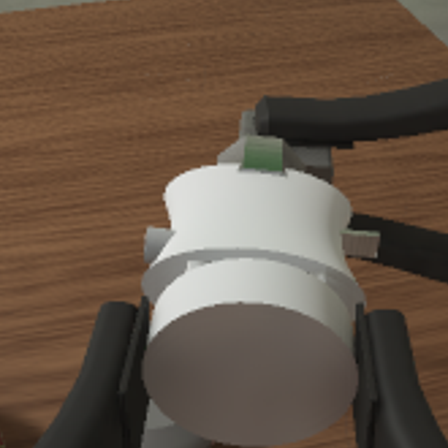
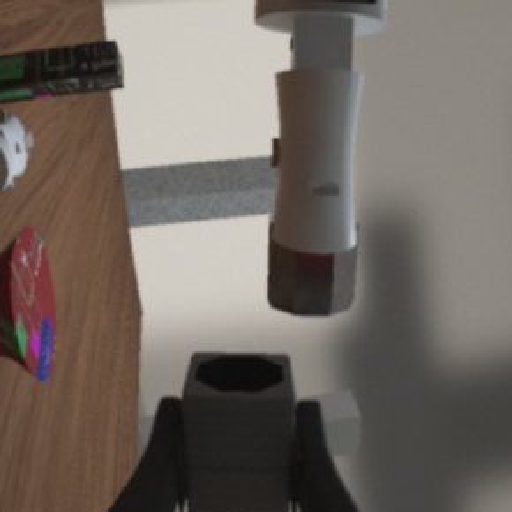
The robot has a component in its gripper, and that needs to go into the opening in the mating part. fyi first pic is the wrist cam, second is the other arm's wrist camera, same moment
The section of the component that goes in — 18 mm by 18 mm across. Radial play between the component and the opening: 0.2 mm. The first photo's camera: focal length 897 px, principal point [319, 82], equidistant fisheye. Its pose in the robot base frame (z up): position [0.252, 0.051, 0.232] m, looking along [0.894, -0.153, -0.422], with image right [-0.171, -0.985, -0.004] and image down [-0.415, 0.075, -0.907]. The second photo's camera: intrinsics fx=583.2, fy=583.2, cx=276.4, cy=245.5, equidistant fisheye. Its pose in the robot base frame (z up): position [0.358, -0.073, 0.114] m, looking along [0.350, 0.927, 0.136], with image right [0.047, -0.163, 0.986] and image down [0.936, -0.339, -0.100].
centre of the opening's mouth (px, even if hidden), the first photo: [280, 206]
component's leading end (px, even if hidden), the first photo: [260, 172]
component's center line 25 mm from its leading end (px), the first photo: [257, 229]
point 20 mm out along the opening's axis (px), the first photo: [280, 249]
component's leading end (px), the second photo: [309, 304]
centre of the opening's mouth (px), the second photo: [239, 372]
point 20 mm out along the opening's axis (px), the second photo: [240, 280]
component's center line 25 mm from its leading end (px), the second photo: [314, 186]
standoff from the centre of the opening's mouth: 13.5 mm
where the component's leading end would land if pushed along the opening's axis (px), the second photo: [306, 362]
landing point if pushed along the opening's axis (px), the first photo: [261, 146]

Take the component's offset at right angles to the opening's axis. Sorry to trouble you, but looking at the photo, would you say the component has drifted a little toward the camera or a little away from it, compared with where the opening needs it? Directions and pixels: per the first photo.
toward

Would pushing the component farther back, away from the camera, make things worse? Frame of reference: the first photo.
No

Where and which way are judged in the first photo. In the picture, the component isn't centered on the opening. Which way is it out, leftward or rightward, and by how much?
Leftward, 4.8 mm

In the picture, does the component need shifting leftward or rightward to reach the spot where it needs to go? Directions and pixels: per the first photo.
It needs shifting rightward.

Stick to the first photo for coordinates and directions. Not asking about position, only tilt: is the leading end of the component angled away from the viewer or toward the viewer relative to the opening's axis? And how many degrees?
0°

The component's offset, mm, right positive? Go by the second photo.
14.1 mm

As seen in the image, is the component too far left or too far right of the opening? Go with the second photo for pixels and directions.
Too far right
